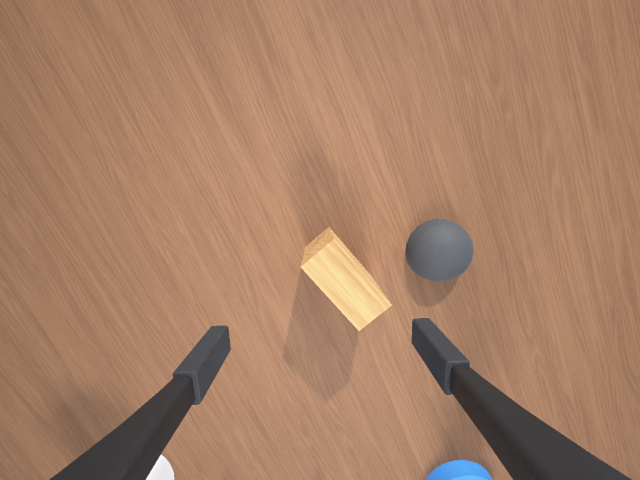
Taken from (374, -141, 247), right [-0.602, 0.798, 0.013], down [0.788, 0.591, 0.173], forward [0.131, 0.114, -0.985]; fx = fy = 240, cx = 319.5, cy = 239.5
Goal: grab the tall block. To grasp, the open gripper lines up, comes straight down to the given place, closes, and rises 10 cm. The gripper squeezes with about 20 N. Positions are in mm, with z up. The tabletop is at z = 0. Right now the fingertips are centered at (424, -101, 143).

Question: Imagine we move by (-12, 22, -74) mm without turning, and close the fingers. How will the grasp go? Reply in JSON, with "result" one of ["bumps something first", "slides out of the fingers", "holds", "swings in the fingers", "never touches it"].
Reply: {"result": "holds"}

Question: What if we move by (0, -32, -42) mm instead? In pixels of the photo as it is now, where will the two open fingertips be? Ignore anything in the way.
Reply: (211, 272) and (348, 267)

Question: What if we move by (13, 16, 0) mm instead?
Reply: (242, 374) and (418, 367)

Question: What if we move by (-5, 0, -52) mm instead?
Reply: (261, 289) and (386, 284)

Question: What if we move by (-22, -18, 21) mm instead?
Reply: (201, 300) and (436, 292)

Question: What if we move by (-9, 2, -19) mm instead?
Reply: (255, 308) and (411, 302)

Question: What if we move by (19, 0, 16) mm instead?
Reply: (191, 393) and (396, 385)

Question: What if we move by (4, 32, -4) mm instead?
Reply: (282, 372) and (451, 366)

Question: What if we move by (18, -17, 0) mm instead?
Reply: (179, 345) and (360, 338)
